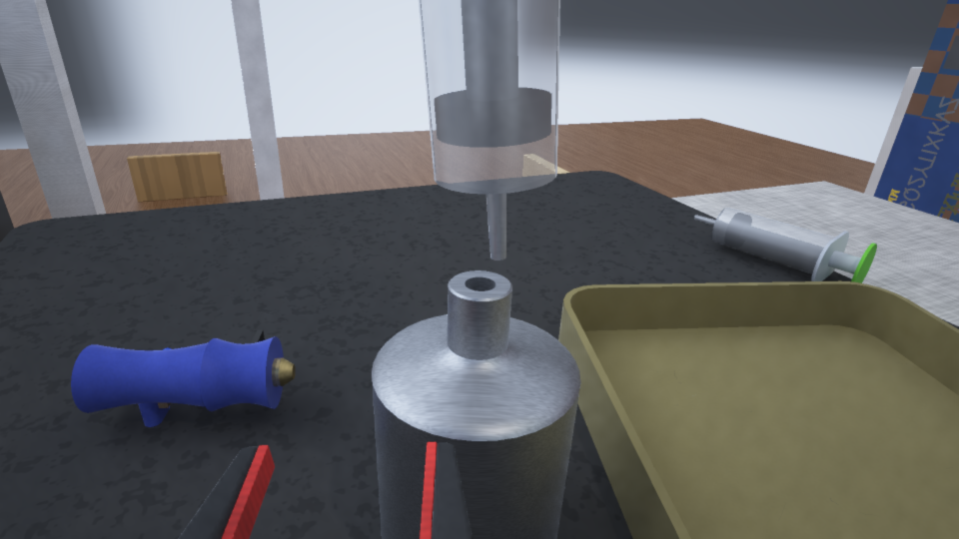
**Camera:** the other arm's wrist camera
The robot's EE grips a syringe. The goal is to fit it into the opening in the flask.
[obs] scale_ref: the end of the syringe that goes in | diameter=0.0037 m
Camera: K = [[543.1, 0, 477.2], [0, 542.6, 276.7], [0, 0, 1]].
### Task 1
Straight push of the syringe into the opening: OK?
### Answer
Not yet. Tilt the syringe's back end 5.0 degrees to the right, pivoting on its bottom. Move the syringe 3.3 mm to the left and 4.9 mm further from the camera. Then guide it straight in.
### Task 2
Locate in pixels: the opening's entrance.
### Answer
(480, 284)
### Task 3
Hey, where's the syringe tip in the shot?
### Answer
(498, 257)
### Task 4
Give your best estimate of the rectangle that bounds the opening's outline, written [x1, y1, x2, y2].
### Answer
[464, 277, 495, 291]
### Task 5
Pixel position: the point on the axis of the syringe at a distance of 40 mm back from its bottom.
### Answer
(490, 26)
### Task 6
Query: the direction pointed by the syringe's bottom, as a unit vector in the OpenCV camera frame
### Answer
[0.05, 0.89, 0.46]
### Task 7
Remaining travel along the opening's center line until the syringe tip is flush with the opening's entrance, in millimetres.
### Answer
8.5 mm
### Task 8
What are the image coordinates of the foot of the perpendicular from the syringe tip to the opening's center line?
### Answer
(482, 246)
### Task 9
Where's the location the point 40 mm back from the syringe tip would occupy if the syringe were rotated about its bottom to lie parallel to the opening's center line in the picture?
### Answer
(512, 26)
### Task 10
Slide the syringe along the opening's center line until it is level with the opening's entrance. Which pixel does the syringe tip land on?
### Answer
(495, 296)
